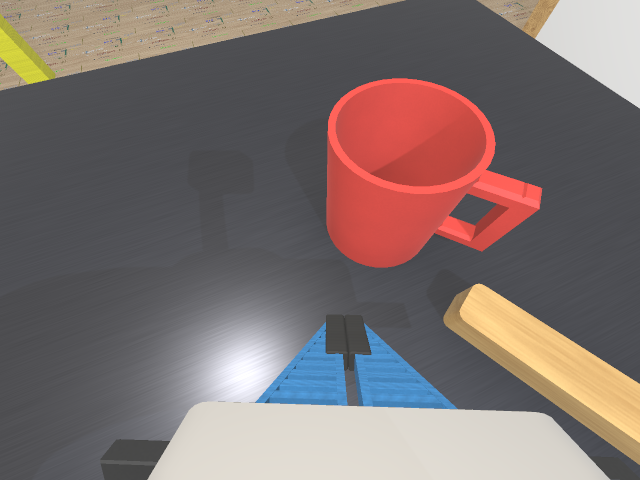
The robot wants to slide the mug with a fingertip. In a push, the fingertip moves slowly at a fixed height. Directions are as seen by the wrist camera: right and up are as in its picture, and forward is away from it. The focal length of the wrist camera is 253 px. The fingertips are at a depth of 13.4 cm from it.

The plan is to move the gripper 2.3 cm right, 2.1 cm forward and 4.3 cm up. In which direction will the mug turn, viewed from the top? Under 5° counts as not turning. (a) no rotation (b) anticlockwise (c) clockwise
a

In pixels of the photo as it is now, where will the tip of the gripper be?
[377, 241]

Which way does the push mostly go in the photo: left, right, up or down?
up

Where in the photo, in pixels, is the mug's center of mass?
[396, 195]

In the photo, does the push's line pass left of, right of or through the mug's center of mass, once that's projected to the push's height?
Through it

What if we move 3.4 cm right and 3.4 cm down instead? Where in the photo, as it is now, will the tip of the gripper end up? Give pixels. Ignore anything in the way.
[407, 387]
